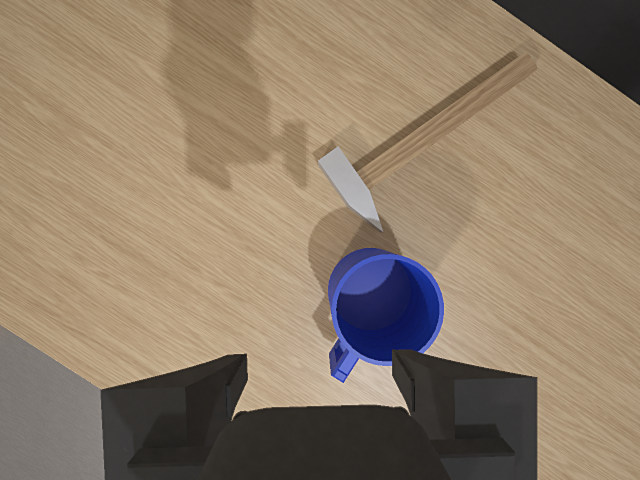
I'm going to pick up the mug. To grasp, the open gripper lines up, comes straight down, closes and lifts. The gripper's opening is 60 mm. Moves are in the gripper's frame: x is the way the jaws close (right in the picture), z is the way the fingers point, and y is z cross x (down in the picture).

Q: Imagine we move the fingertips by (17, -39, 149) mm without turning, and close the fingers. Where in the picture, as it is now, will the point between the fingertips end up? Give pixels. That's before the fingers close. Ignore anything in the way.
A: (336, 247)

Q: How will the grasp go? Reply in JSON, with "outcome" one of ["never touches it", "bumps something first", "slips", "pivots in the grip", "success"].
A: {"outcome": "bumps something first"}
